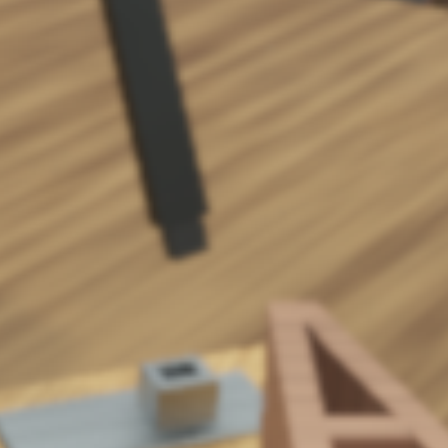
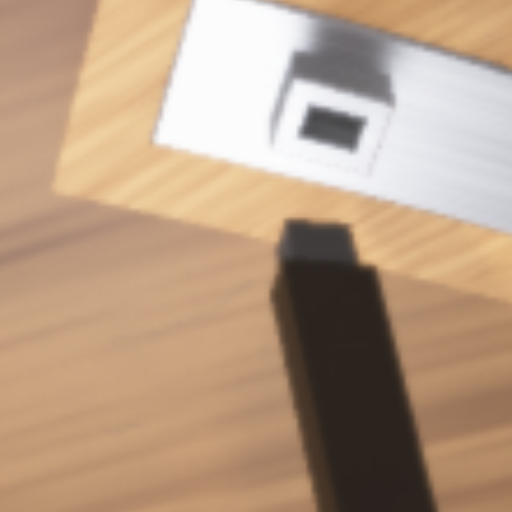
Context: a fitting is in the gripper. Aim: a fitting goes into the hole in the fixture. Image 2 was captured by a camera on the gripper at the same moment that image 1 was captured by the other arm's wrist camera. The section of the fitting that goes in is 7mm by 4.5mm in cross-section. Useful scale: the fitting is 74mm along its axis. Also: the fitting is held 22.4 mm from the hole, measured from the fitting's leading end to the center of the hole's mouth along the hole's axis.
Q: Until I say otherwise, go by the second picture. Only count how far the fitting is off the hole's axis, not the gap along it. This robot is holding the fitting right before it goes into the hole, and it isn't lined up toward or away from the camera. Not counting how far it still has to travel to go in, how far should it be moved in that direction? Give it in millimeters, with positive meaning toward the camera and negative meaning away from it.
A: +2.0 mm
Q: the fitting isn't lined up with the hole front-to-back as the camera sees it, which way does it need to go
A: forward, toward the camera
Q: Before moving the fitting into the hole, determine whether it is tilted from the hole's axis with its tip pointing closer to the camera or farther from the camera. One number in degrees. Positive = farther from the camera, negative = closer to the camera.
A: -14
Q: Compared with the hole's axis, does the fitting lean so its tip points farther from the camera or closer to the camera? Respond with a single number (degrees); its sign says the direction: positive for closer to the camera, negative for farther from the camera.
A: 14
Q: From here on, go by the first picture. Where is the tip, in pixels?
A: (187, 253)
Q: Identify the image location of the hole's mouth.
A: (178, 370)
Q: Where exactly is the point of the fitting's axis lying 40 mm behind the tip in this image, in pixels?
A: (138, 36)
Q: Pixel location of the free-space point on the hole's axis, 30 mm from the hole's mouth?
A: (185, 223)
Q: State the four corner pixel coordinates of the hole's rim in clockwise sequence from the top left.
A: (155, 368), (191, 361), (202, 373), (165, 380)
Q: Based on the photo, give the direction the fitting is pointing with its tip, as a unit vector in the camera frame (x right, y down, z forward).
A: [0.23, 0.89, 0.40]
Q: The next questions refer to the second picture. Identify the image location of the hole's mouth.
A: (331, 128)
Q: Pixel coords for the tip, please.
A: (312, 235)
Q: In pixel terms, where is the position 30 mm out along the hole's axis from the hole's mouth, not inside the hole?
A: (343, 251)
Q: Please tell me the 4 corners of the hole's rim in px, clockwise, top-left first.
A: (307, 101), (369, 118), (355, 154), (294, 138)
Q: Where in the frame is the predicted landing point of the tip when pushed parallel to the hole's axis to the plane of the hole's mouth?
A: (306, 145)
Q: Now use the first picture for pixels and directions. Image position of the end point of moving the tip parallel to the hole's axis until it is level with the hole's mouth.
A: (182, 361)
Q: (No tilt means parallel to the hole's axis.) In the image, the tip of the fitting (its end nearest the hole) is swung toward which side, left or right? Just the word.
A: right
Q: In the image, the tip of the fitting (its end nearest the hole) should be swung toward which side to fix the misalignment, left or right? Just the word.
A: left
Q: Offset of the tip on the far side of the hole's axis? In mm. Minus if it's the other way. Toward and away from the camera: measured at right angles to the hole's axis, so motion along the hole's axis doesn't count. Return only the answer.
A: 3.6
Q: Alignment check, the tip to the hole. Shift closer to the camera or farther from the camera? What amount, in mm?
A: Closer, 3.6 mm
